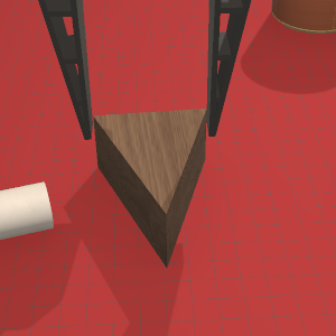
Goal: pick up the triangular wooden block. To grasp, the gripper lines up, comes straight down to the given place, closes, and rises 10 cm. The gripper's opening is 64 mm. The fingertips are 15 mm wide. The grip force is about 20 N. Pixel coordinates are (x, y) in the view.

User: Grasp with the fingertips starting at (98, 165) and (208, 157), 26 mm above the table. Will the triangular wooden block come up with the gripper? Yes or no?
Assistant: Yes
